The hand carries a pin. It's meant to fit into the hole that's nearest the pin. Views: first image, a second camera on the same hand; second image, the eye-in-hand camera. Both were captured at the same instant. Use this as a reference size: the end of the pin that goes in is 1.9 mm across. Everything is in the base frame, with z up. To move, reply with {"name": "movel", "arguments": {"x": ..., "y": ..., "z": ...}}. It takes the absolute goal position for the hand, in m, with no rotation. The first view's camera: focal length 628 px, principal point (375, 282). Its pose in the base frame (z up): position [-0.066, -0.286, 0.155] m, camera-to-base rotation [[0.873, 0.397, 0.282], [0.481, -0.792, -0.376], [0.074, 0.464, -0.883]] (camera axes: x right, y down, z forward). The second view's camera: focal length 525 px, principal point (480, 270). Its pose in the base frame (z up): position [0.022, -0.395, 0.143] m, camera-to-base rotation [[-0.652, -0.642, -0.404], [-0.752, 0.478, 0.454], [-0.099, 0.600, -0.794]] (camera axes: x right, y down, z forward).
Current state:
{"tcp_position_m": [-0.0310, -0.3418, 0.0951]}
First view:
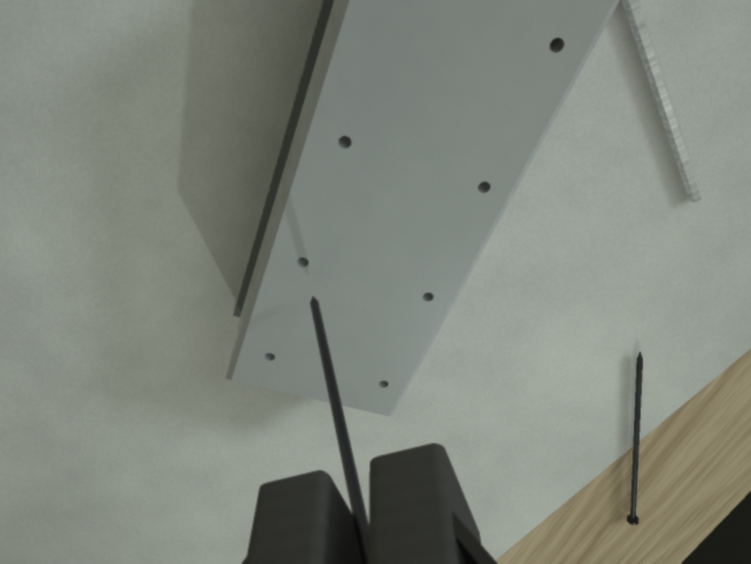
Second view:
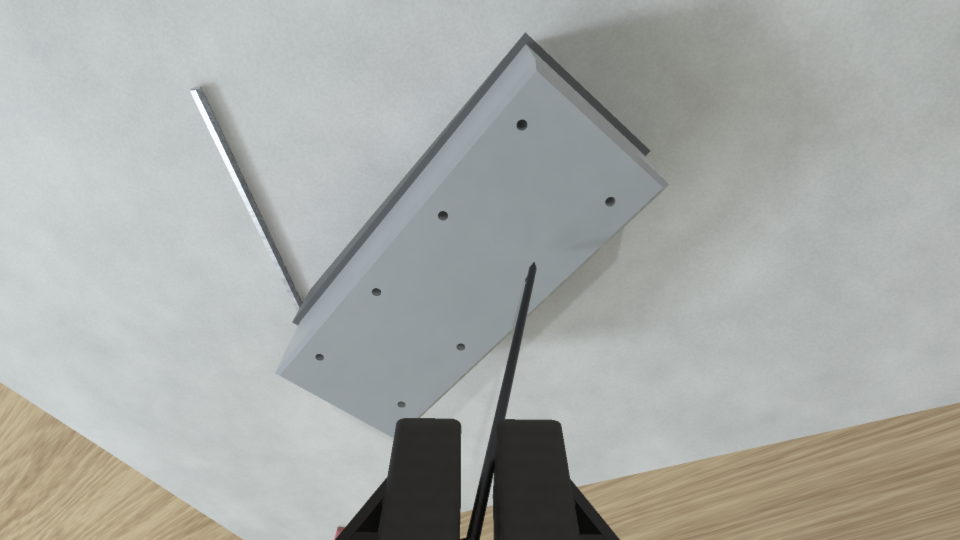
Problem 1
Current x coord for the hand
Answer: -0.0310
